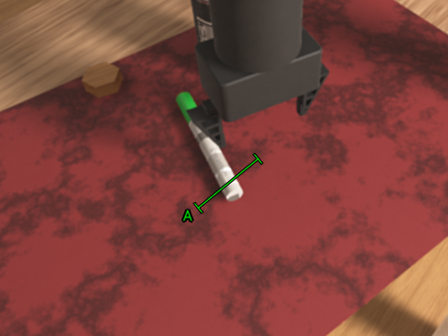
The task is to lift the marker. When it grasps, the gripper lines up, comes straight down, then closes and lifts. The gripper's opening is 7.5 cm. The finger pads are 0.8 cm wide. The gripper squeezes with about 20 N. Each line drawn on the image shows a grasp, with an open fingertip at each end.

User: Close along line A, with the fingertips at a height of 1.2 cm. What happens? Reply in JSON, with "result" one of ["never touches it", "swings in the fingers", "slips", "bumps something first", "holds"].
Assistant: {"result": "slips"}
